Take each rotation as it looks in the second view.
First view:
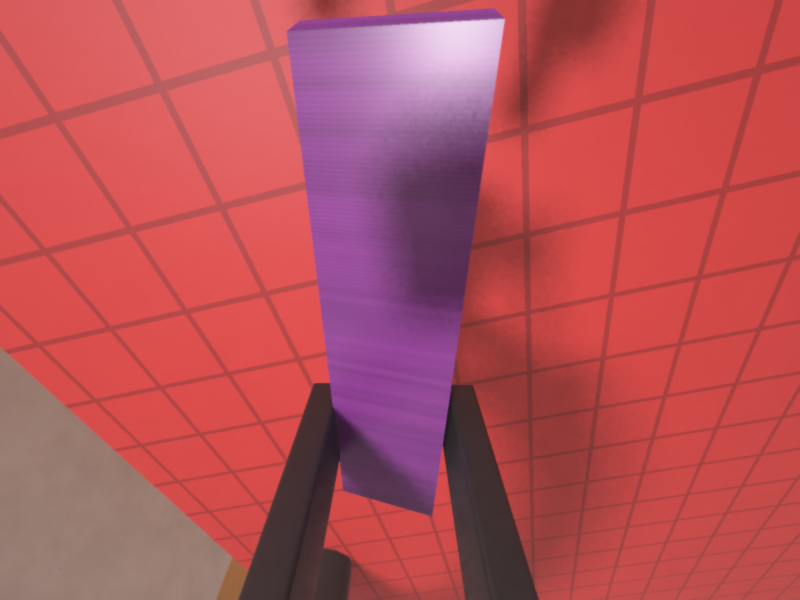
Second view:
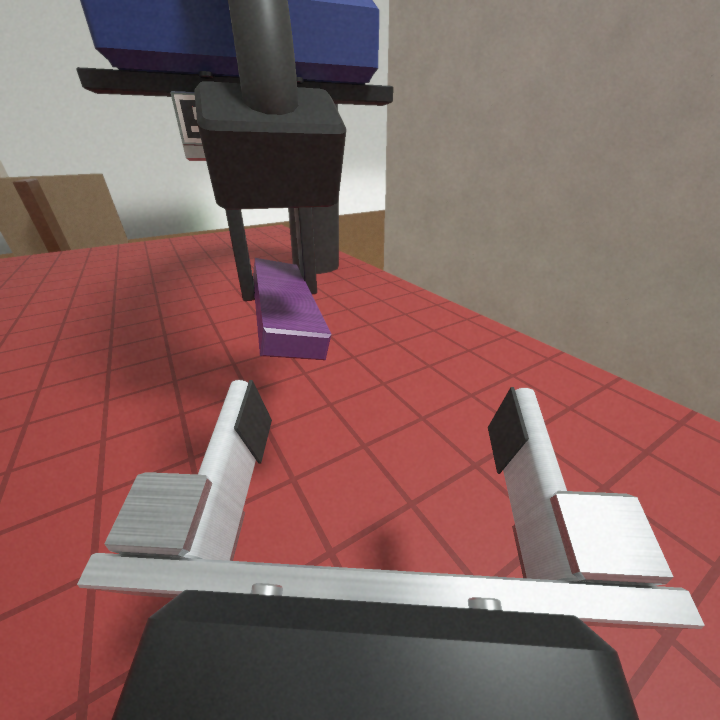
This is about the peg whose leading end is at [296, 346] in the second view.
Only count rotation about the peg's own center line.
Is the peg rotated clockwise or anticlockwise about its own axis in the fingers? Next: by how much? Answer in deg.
clockwise, 14°

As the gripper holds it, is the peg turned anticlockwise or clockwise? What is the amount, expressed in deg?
clockwise, 14°
